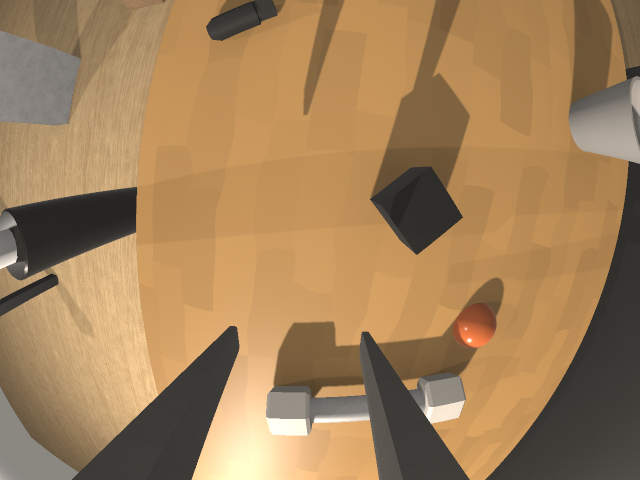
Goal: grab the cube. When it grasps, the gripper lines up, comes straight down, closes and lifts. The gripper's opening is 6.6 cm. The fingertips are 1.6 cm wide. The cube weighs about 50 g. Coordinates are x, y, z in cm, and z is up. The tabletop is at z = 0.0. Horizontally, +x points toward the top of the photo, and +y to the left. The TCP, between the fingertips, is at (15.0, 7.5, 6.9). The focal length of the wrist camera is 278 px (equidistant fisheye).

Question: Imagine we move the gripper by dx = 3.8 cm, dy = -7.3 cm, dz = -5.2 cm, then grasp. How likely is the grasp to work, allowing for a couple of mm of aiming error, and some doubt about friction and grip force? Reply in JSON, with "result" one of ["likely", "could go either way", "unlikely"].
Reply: {"result": "unlikely"}

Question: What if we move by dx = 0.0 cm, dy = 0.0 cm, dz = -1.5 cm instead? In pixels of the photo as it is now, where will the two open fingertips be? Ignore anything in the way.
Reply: (245, 323) and (357, 327)

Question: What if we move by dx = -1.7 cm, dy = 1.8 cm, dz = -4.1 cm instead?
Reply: (232, 324) and (325, 329)

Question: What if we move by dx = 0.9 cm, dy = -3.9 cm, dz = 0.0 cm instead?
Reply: (308, 326) and (430, 324)

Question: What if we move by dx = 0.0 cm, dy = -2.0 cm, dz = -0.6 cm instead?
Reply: (275, 332) and (393, 334)
